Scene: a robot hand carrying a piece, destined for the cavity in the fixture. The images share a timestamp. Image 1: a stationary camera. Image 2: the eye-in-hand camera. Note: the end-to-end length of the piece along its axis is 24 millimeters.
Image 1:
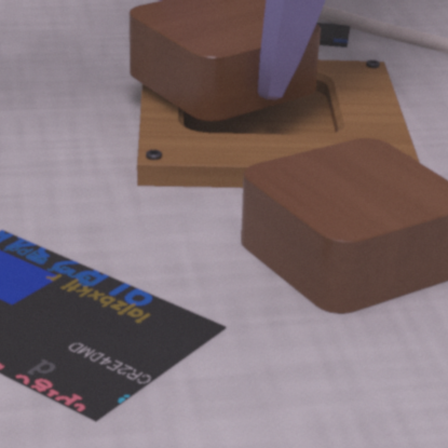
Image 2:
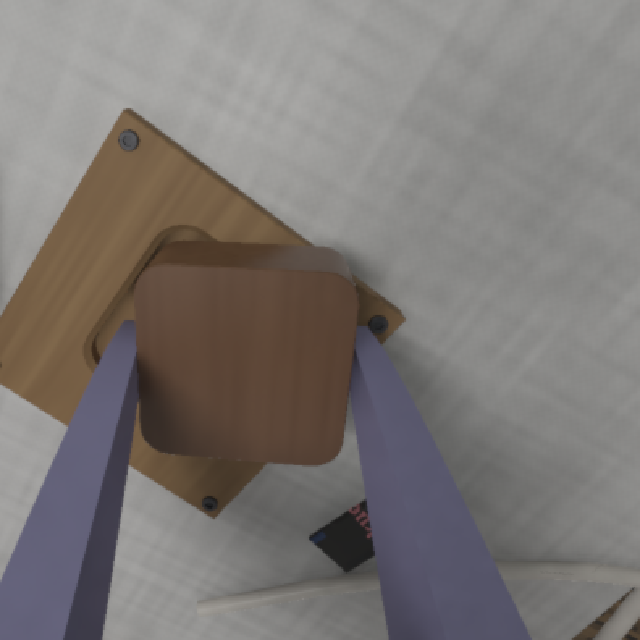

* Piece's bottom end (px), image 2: (248, 334)
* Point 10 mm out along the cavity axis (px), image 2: (196, 360)

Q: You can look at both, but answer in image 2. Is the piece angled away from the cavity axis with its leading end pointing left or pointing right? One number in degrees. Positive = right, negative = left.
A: +1

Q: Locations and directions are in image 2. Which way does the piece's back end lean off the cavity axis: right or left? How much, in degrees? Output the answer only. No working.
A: 1 deg left
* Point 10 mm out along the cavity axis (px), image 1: (260, 74)
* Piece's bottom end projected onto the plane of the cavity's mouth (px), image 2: (248, 329)
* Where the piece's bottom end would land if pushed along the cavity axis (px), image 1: (222, 90)

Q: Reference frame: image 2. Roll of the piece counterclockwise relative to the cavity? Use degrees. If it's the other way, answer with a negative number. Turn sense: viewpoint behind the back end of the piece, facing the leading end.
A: +35

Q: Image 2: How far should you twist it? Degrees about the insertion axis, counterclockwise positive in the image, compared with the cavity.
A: -35
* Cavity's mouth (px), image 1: (259, 100)
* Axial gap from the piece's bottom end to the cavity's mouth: 4 mm

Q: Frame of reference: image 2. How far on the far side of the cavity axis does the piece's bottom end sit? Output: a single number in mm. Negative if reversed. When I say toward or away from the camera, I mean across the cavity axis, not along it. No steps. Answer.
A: -9

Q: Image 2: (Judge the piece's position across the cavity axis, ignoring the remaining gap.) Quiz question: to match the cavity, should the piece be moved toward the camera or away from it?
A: Away from it
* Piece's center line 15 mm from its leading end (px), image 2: (244, 356)
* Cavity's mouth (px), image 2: (200, 345)
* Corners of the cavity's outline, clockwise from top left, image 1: (183, 69), (326, 73), (341, 133), (183, 130)

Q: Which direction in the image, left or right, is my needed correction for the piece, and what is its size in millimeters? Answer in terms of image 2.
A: Left, 13 mm

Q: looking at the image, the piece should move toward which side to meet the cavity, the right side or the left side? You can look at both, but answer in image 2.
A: the left side
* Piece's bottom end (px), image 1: (222, 80)
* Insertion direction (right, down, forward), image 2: [0.10, -0.39, 0.91]
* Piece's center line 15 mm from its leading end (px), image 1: (223, 42)
